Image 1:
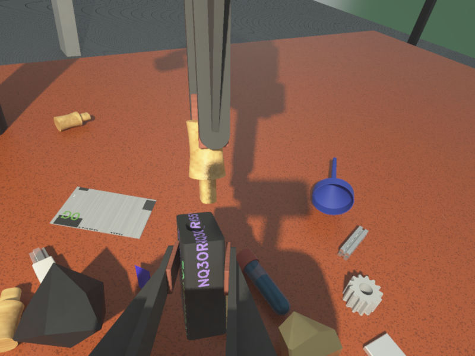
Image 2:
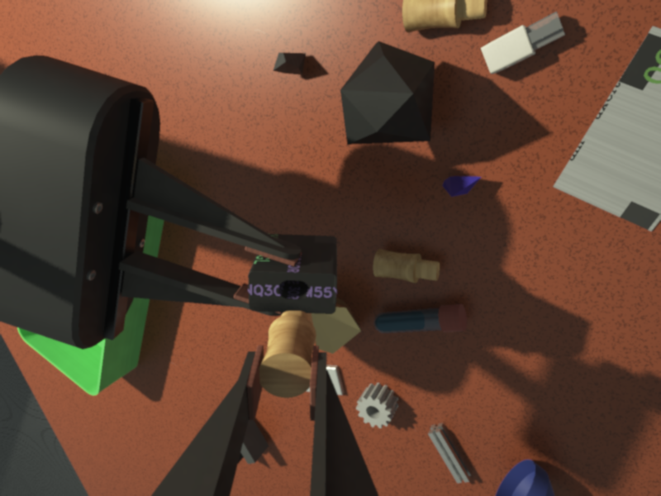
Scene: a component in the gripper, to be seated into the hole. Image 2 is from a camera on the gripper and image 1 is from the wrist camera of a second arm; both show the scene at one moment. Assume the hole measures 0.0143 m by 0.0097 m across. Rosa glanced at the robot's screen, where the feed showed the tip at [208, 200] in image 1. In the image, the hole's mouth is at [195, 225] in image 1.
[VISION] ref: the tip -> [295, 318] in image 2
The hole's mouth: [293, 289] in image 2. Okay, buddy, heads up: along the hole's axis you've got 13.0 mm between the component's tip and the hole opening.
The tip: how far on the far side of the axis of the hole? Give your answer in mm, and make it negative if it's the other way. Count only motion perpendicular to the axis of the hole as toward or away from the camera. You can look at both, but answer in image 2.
7.2
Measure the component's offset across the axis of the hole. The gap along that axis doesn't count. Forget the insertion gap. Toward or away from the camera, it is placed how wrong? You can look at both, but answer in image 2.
Too far away from the camera
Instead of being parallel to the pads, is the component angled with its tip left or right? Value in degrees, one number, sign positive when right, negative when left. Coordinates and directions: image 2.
0.0
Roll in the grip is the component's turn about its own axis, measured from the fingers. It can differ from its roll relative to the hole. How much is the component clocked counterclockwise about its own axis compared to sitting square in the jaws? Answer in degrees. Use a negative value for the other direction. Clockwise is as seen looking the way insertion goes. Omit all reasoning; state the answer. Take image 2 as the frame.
0.0
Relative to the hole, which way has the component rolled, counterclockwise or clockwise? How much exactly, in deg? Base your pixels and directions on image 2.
1.6° counterclockwise
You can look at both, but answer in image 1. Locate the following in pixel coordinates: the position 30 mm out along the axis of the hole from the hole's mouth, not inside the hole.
[192, 170]
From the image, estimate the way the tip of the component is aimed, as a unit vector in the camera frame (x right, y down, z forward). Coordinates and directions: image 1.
[0.01, 0.97, 0.25]
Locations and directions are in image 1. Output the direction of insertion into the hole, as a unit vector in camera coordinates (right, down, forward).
[0.01, 0.97, 0.25]
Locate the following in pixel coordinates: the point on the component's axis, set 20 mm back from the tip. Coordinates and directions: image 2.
[290, 343]
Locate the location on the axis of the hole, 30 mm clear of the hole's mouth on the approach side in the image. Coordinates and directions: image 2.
[287, 323]
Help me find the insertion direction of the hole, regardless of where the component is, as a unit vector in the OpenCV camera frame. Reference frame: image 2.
[0.01, -0.35, 0.94]
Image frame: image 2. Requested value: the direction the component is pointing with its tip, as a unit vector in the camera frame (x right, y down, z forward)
[0.01, -0.35, 0.94]
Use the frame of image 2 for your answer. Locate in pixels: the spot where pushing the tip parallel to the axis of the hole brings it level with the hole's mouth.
[297, 304]
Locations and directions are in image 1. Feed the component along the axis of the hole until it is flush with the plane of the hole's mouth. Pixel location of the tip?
[208, 223]
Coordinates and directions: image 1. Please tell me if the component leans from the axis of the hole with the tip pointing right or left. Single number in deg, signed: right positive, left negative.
0.2
